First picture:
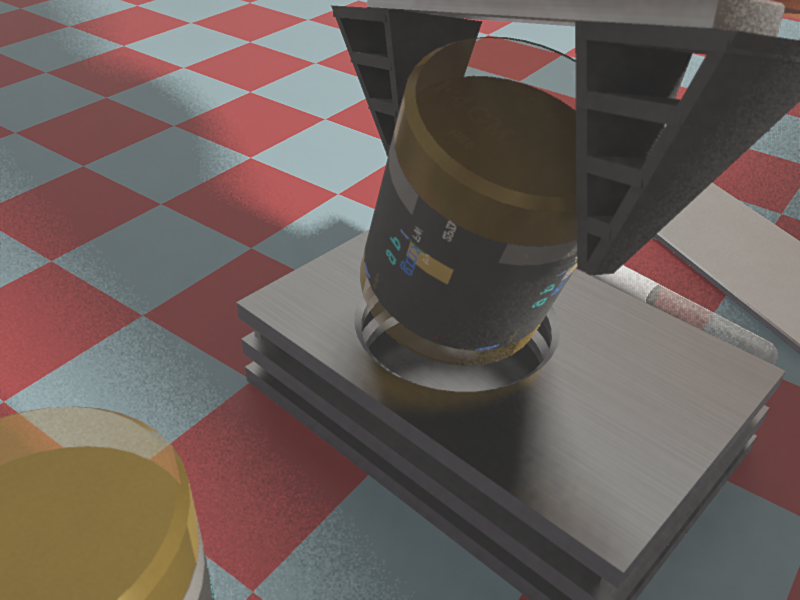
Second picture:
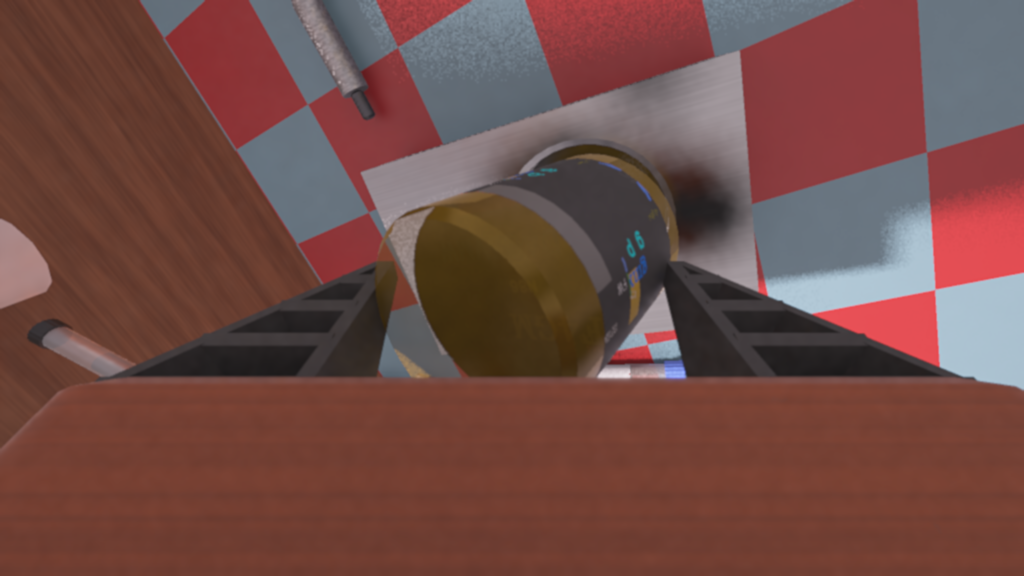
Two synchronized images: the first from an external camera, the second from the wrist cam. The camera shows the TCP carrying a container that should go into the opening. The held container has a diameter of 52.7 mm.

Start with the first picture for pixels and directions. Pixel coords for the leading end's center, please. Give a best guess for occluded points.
(451, 287)
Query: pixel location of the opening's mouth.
(456, 319)
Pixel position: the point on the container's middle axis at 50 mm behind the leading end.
(504, 163)
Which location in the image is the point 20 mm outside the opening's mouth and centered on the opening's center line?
(461, 261)
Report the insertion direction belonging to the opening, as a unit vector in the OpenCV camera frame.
[-0.02, 0.79, 0.62]
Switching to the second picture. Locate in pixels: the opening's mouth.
(585, 227)
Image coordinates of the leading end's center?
(595, 238)
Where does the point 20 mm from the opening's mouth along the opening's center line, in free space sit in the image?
(577, 249)
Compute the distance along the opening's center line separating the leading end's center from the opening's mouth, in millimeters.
8 mm
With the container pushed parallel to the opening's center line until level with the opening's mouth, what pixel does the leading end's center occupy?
(597, 229)
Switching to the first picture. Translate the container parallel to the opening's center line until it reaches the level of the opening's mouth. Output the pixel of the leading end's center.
(449, 310)
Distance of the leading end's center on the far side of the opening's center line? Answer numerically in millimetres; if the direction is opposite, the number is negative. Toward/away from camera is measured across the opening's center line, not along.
4
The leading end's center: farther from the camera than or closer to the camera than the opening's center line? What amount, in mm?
farther, 4 mm
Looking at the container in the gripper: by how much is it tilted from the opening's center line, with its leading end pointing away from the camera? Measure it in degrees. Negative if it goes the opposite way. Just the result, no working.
16
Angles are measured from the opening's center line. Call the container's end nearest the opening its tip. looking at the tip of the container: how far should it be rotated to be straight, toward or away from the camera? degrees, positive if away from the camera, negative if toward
-16°
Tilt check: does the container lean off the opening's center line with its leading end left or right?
left
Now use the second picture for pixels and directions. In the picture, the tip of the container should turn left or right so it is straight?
left
